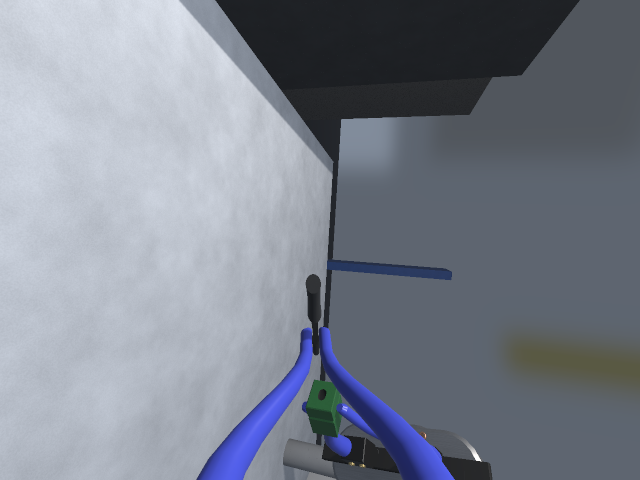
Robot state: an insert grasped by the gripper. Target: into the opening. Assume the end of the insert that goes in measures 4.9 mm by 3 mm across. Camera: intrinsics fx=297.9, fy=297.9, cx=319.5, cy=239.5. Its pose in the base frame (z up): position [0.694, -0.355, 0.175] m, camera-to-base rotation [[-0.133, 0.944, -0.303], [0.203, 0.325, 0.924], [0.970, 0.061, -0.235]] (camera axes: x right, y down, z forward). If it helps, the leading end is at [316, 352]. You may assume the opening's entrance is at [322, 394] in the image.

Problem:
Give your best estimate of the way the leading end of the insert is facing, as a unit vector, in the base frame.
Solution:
[0.64, 0.77, -0.05]
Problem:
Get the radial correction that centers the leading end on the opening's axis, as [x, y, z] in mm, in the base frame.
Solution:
[2.9, -2.4, -0.2]
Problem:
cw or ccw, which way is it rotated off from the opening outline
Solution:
ccw
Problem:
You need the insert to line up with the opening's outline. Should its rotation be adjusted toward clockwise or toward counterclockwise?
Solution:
It should be adjusted toward clockwise.
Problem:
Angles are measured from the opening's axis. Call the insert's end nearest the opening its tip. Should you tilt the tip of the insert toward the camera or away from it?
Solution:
toward
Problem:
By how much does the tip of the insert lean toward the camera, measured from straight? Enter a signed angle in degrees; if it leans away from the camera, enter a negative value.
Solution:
-3°
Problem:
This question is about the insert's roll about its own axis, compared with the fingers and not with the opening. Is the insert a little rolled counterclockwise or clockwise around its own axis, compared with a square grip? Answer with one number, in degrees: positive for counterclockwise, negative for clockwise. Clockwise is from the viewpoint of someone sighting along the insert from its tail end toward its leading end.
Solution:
0
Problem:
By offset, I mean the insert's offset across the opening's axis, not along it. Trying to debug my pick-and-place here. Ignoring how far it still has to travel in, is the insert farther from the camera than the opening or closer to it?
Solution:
Farther
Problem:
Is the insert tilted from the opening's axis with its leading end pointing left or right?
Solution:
Left
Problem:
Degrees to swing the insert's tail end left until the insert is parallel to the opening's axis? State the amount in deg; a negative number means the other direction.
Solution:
7
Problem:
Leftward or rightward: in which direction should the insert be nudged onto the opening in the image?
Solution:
Leftward
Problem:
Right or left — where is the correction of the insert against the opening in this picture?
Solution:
Left
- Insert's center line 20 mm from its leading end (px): [314, 320]
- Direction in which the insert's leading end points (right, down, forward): [0.02, 0.85, 0.53]
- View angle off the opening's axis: 33°
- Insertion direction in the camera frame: [0.15, 0.86, 0.49]
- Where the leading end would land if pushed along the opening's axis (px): [324, 387]
